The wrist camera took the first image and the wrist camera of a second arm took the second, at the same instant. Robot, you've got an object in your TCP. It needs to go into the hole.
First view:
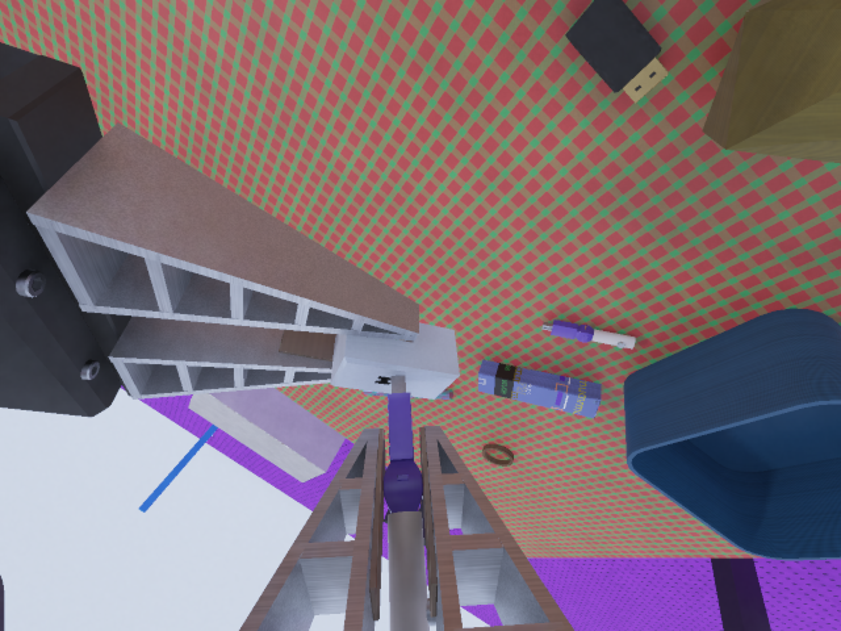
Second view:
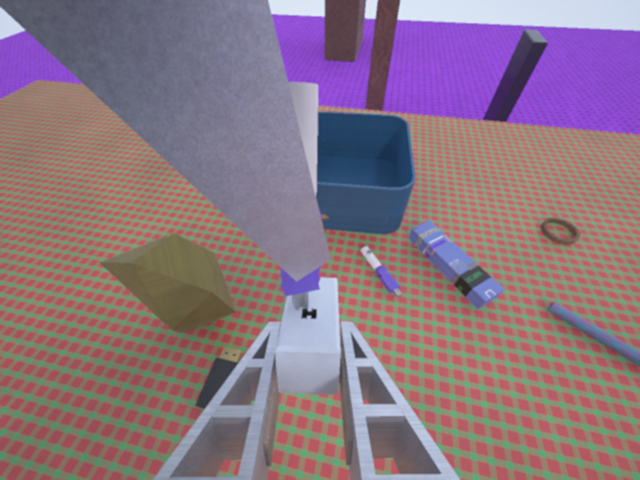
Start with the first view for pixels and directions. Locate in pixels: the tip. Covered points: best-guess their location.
(398, 378)

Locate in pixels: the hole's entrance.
(384, 380)

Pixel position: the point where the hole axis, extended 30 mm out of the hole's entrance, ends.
(382, 503)

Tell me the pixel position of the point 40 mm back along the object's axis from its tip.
(406, 556)

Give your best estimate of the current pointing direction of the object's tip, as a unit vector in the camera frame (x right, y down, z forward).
[-0.08, -0.82, 0.57]

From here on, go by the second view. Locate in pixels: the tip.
(300, 305)

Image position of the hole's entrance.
(309, 313)

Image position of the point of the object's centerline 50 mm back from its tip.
(298, 119)

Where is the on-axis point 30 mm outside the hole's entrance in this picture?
(308, 213)

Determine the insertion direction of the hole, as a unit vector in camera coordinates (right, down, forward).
[-0.01, 0.90, 0.43]

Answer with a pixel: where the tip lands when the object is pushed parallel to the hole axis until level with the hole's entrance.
(300, 306)

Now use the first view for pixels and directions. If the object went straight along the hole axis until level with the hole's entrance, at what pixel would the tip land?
(398, 377)

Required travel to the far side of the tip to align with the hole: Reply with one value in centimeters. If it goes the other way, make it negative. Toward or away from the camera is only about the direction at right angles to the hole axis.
0.2

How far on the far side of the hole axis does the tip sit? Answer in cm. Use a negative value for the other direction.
-0.2

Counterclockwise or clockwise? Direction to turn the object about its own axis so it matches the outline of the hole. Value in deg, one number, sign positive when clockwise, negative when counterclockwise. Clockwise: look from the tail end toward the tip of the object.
22

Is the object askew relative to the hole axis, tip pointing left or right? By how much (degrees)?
Left, 2°

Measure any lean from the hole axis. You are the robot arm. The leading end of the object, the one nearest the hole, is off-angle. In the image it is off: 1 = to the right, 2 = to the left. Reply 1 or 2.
2

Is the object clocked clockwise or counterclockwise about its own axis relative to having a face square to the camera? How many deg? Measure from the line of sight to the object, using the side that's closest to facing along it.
Can't tell exactly from this view: somewhere between 29° clockwise and 15° counterclockwise. I'd look again from closer, or from another side.

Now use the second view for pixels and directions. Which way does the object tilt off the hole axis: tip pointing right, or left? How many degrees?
Left, 1°

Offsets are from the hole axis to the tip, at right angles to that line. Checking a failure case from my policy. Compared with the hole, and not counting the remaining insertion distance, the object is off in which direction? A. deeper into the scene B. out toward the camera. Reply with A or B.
A

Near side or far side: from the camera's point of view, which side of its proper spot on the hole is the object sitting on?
Far side
